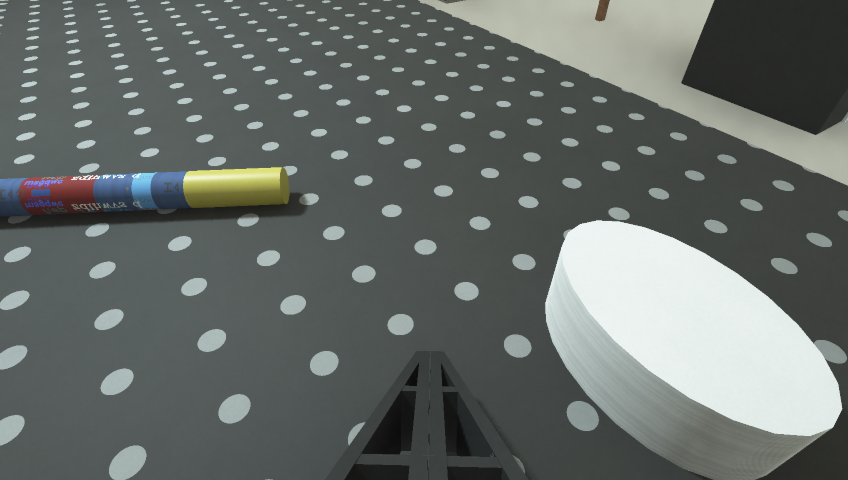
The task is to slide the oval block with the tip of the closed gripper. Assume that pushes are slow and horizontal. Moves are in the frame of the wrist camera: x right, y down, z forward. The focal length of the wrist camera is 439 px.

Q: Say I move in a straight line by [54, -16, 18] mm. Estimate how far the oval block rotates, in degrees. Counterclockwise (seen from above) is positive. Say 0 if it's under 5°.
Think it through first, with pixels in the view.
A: The push goes from [429, 370] to [594, 304].
In the view, it goes mostly right.
The center of mass is at [661, 334]. Projected to the push's height, it's at [656, 342].
The push's line passes above the center of mass.
Pushing right, above the center of mass, turns it clockwise.
Answer: -15
